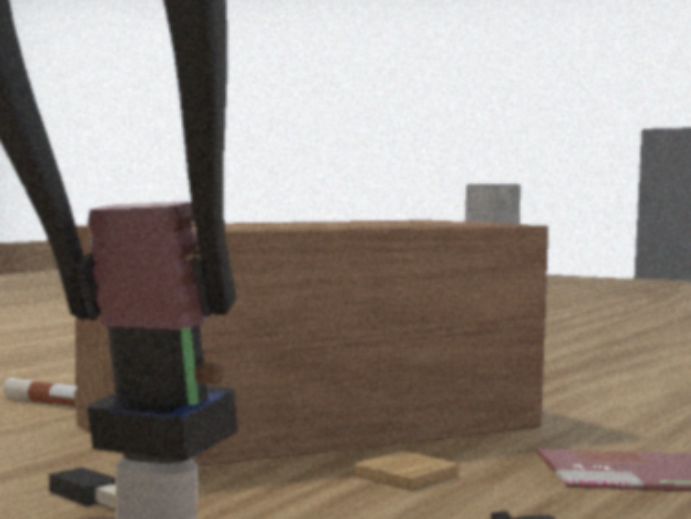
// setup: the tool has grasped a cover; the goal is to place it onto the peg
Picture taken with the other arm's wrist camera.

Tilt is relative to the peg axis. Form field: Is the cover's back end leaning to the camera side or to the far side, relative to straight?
The back end leans 4° to the camera side.
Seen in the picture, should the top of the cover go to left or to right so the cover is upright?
right
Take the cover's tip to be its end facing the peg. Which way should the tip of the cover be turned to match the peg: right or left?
Left
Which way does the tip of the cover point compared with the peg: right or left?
Right
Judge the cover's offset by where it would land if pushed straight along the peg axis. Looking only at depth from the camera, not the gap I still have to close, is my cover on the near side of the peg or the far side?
It's on the far side.
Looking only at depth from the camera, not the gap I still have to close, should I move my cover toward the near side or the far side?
Toward the near side.
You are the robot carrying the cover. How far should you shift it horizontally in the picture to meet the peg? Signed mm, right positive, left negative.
-2.2 mm
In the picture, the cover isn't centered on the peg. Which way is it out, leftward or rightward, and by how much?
Rightward, 2.2 mm
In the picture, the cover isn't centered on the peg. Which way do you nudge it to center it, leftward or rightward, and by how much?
Leftward, 2.2 mm
